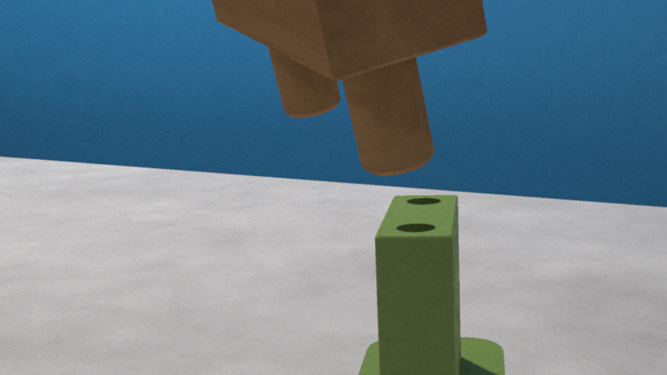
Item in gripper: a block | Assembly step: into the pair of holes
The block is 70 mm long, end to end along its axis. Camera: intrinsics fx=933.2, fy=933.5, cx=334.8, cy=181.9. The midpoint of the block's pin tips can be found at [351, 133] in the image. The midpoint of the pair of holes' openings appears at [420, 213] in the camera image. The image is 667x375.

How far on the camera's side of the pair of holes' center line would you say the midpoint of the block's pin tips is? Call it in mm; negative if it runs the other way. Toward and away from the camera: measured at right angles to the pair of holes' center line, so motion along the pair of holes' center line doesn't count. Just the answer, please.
102.7

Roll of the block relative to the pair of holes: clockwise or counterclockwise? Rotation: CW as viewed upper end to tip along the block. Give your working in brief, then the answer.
Across its tip, its midline runs from [322, 142] to [379, 123]
Matched to the pair of holes, that would run from [321, 138] to [381, 127]
So it's rolled about 27° counterclockwise
Answer: Counterclockwise

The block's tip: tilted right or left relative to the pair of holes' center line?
Right

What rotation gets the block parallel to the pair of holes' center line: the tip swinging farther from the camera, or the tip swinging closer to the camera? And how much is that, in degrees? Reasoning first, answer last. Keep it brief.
If it were straight, the block would be seen about 83° from end-on
It's seen about 73° from end-on
Its upper end leans 83 - 73 = 10° closer to the camera, so its tip points farther from the camera
Answer: Closer, 10°
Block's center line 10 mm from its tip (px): [332, 51]
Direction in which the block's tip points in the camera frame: [0.22, 0.91, 0.34]
